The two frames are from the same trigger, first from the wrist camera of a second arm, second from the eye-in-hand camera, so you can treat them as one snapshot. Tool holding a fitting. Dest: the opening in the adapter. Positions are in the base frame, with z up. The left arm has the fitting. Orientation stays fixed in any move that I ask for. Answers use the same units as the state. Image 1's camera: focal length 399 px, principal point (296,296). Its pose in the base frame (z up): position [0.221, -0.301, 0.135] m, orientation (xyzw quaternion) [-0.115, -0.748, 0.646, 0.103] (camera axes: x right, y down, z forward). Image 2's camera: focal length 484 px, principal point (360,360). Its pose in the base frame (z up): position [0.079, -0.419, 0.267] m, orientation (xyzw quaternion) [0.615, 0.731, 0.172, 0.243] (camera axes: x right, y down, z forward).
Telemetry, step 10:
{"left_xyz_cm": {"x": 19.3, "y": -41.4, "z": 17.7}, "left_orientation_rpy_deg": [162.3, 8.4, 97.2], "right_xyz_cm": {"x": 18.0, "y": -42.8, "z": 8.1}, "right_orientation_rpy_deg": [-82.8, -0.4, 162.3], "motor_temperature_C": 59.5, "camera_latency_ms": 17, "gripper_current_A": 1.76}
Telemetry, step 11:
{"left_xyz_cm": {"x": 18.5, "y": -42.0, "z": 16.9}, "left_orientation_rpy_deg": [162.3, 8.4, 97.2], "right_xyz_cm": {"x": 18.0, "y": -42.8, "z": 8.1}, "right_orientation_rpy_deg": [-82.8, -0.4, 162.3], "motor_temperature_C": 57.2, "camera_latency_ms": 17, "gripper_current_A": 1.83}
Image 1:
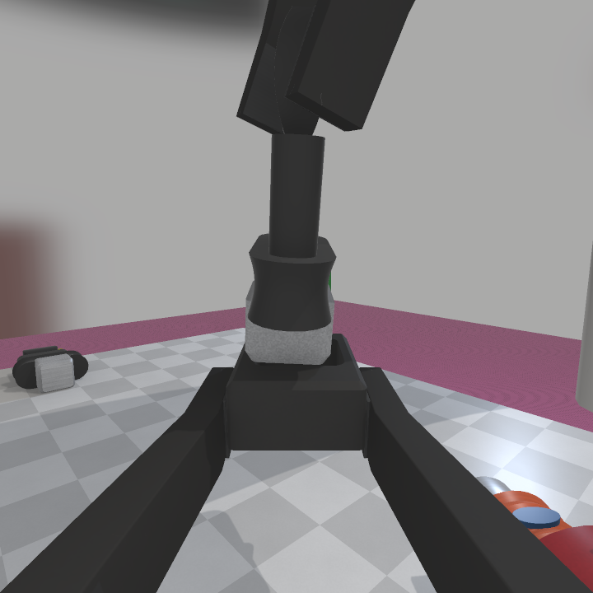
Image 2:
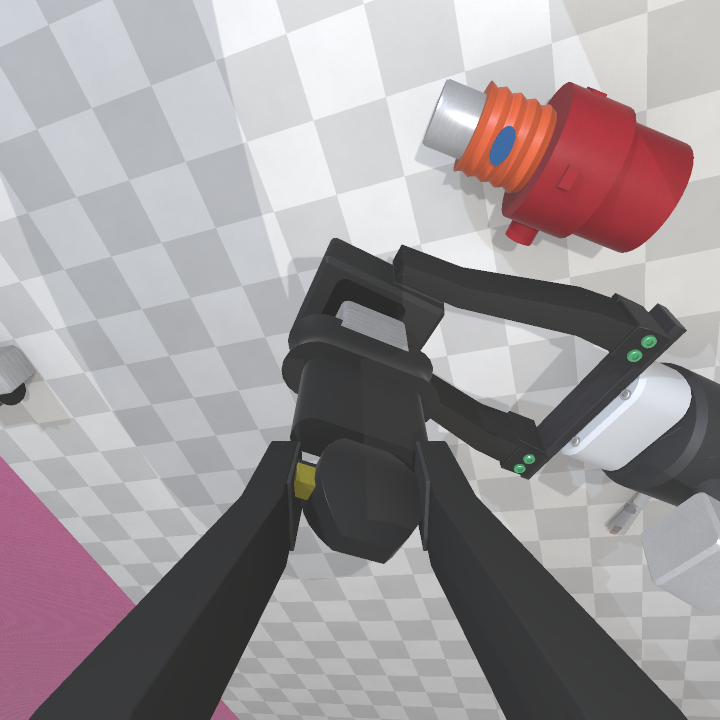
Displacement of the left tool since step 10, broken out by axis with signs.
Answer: {"x": -0.8, "y": -0.6, "z": -0.8}

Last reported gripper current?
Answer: 1.83 A
